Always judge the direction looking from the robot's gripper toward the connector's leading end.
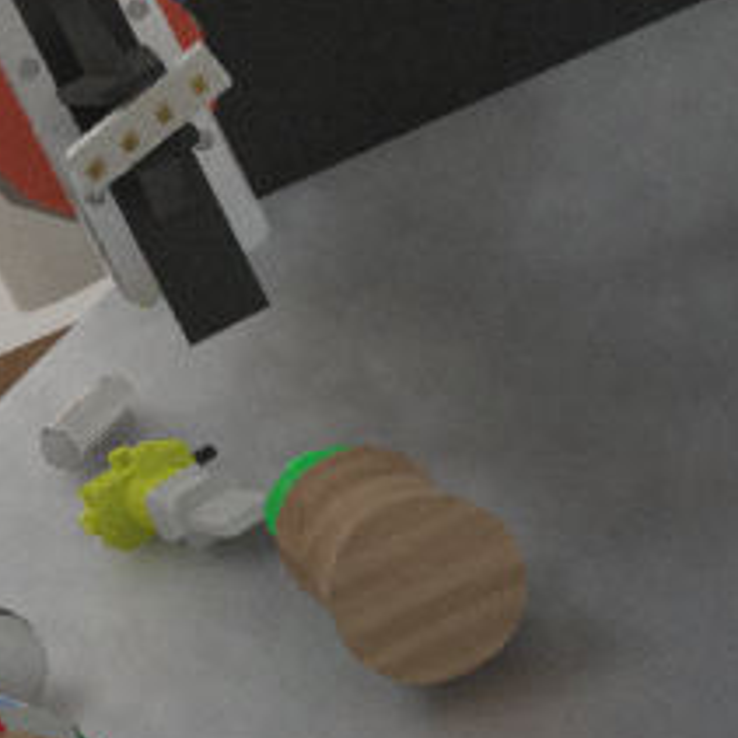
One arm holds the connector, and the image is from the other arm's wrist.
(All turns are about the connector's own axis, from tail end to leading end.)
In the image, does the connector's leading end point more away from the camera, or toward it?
Toward
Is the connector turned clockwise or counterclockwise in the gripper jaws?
Clockwise
